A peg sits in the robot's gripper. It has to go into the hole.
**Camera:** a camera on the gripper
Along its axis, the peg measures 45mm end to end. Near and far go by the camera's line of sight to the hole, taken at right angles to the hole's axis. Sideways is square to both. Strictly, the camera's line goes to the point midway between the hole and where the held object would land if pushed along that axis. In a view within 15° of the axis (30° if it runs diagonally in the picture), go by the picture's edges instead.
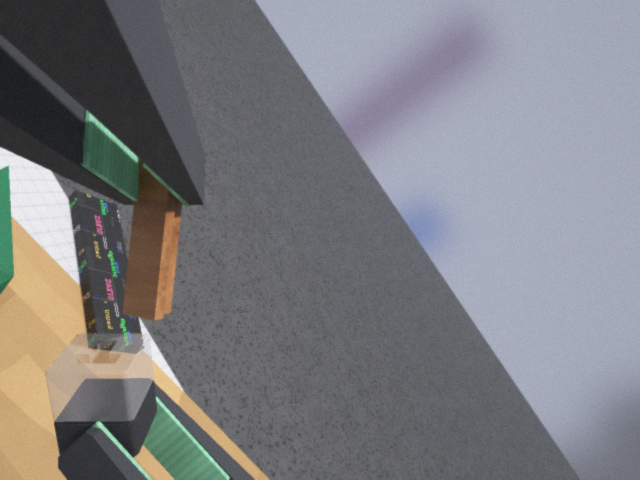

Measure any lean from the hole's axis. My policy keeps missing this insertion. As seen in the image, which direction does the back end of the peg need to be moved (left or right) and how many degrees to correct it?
Left, 12 degrees
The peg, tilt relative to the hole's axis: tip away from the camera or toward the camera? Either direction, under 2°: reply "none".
Toward
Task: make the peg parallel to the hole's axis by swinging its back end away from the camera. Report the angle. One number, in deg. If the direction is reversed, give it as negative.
-12
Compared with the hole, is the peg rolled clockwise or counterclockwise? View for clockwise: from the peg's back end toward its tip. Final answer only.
Clockwise
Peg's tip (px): (152, 315)
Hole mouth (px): (100, 351)
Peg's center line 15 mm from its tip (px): (158, 253)
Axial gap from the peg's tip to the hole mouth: 8.2 mm
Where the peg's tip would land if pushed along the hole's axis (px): (155, 345)
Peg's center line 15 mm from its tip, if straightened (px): (146, 256)
